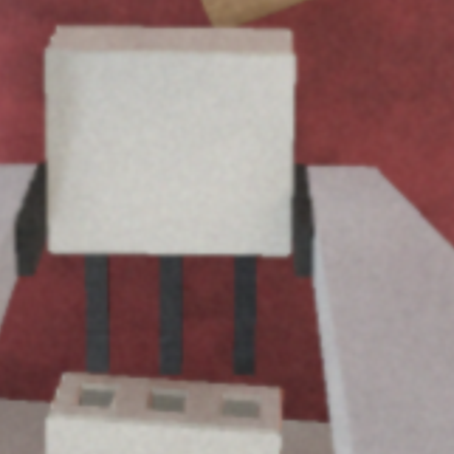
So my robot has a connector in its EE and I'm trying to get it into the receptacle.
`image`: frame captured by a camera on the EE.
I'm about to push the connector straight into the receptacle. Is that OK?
No. Roll the connector 4° clockwise, as seen from its tail end. Then guide it straight in.

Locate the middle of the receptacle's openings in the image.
(168, 400)

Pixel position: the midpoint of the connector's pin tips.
(171, 368)

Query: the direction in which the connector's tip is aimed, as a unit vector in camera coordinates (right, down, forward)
[-0.01, 0.97, 0.23]

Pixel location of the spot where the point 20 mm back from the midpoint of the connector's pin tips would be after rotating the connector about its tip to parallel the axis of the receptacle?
(176, 198)

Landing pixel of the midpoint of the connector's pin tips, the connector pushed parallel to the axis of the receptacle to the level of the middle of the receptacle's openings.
(170, 399)

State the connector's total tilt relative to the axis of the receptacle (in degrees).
2°
